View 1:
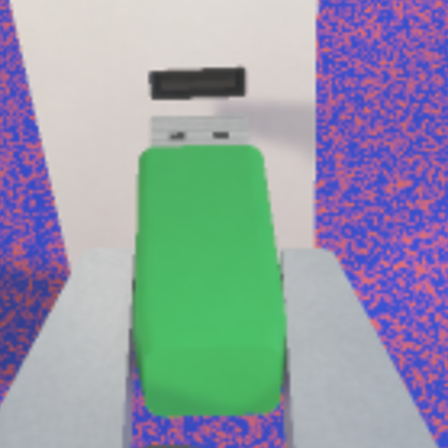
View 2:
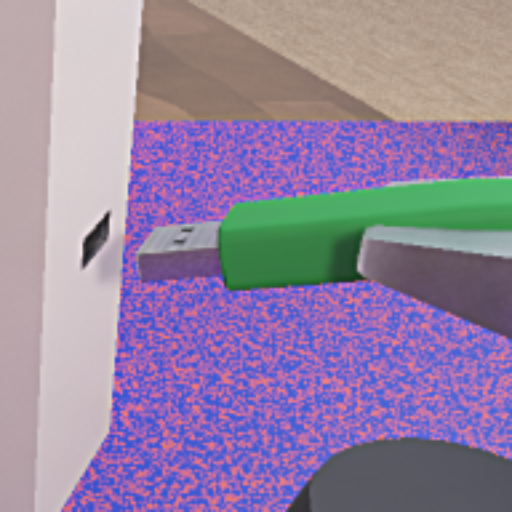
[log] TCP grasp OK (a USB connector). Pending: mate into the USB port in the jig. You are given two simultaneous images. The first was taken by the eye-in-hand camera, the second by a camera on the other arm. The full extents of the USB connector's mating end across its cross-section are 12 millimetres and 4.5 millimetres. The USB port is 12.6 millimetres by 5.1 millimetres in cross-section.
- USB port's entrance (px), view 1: (198, 83)
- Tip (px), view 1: (198, 130)
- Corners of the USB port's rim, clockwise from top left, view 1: (147, 70), (246, 66), (247, 96), (151, 100)
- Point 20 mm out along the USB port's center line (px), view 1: (197, 195)
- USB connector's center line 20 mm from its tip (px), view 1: (203, 213)
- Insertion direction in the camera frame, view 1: [0.00, -0.77, 0.64]
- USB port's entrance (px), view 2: (96, 239)
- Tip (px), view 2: (147, 254)
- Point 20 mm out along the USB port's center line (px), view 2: (230, 264)
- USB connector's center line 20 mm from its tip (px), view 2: (286, 241)
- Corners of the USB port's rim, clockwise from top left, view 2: (110, 208), (108, 239), (81, 272), (83, 239)
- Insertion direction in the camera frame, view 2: [-0.92, -0.20, 0.33]
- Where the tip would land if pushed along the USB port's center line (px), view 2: (95, 244)
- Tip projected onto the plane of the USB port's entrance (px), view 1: (198, 88)
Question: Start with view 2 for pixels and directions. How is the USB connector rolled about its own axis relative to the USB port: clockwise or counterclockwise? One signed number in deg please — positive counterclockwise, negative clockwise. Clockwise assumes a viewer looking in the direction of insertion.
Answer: -3.4
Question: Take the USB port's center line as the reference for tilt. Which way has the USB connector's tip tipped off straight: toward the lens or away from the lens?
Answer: Away from the lens, by 4.1°.
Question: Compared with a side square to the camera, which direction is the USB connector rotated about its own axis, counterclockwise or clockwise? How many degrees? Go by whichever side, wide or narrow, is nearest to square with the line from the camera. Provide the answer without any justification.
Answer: 17.8 degrees counterclockwise
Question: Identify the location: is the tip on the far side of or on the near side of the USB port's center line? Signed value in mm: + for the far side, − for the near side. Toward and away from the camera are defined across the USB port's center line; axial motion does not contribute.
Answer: 0.4
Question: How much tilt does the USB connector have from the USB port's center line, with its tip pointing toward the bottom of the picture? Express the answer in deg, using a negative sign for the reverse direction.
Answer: 15.2
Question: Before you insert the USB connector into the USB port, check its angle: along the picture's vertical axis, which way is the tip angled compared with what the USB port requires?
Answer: Down
